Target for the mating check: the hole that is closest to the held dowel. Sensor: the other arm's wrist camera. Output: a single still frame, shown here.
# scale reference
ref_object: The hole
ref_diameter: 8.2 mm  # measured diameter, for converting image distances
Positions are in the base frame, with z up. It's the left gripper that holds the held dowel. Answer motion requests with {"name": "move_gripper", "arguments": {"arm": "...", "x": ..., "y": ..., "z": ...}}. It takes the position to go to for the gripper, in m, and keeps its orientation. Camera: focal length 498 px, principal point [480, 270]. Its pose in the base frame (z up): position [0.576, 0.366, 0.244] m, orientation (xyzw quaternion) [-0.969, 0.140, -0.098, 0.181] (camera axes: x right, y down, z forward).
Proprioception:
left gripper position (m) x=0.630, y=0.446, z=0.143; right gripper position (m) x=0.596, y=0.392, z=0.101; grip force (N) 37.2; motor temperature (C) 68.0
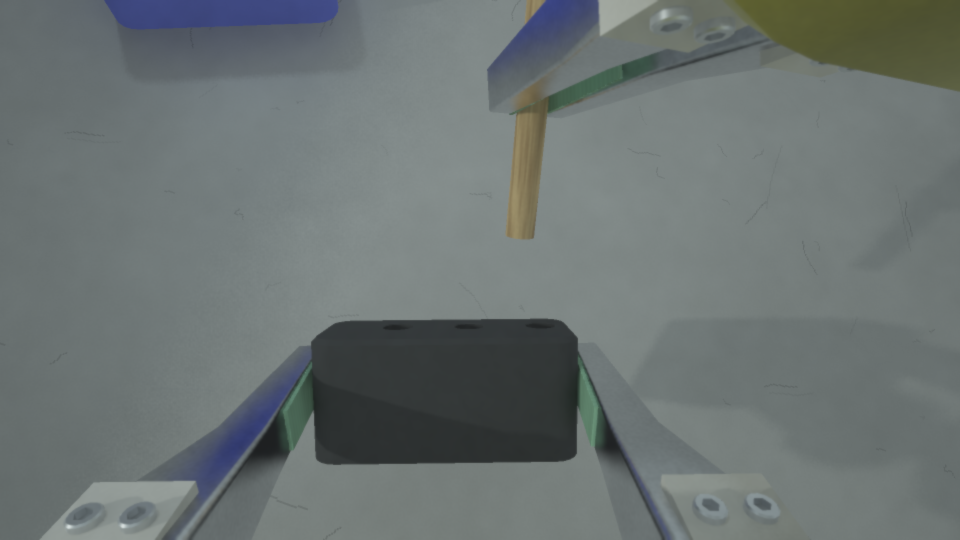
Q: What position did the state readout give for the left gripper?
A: x=0.630, y=0.446, z=0.143
